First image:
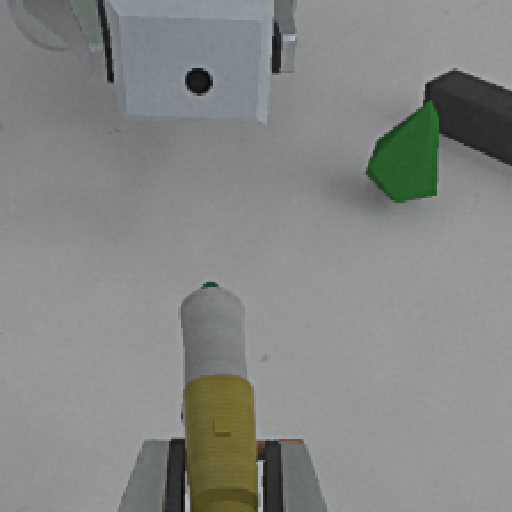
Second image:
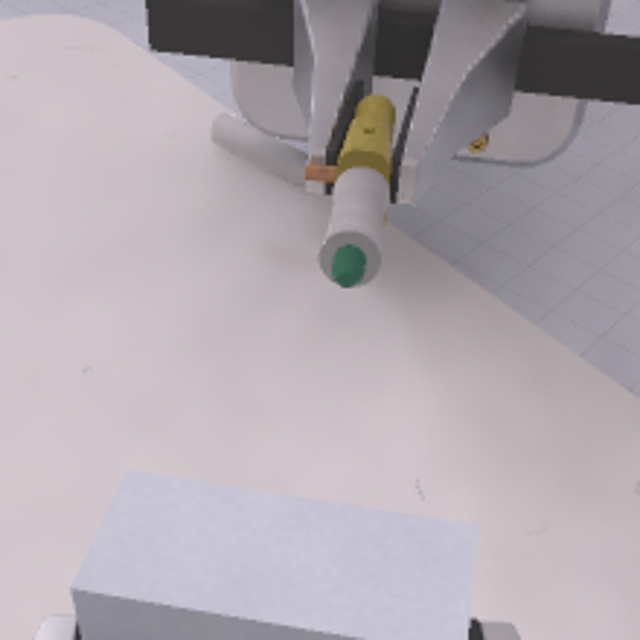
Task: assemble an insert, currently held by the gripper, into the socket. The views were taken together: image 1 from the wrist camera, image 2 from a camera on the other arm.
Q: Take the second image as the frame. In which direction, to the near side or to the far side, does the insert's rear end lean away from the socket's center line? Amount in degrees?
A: 0°

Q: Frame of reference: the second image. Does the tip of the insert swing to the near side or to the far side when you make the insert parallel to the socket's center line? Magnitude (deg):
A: 0°
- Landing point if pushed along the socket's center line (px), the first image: (219, 94)
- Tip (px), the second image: (346, 280)
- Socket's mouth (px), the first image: (198, 81)
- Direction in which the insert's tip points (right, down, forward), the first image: [-0.07, -0.74, 0.67]
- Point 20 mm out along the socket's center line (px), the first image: (194, 134)
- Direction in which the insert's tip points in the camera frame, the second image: [-0.12, 0.75, -0.66]
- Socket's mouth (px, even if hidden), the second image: (287, 582)

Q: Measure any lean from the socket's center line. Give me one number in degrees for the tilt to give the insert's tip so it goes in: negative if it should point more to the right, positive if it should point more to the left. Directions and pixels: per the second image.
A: +4°

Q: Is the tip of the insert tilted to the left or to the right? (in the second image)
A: The tip is tilted to the right.
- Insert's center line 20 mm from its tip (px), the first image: (216, 388)
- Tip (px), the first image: (210, 288)
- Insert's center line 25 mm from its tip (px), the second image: (361, 193)

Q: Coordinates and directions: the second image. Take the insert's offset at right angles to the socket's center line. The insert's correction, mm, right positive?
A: 3.5 mm

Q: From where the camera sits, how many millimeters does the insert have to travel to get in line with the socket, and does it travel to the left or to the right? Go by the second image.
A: 3.5 mm, to the right

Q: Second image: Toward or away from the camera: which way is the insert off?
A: Away from the camera
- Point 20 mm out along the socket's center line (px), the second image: (325, 449)
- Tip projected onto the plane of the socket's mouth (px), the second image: (247, 592)
